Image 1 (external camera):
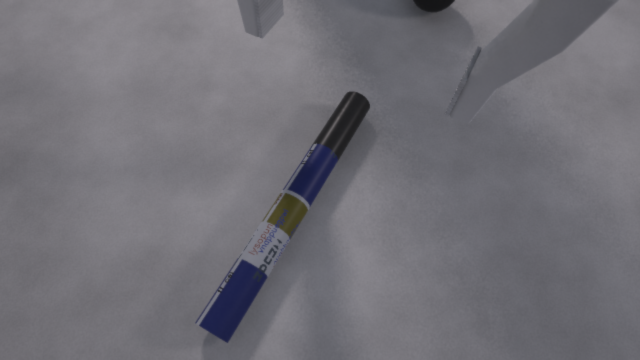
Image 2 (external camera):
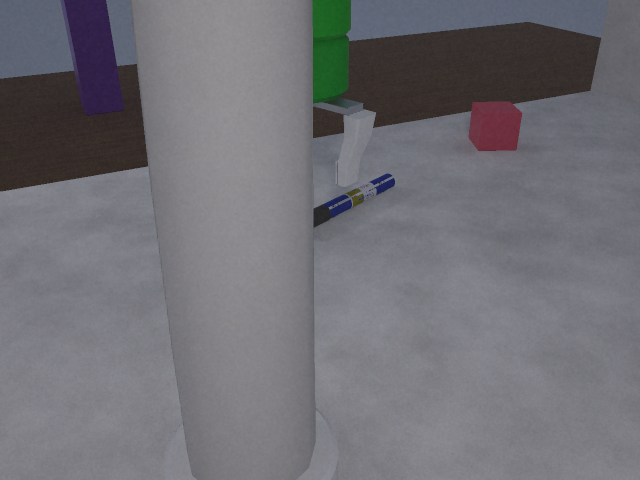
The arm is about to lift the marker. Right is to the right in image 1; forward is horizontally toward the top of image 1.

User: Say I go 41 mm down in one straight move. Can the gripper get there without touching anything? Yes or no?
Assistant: Yes
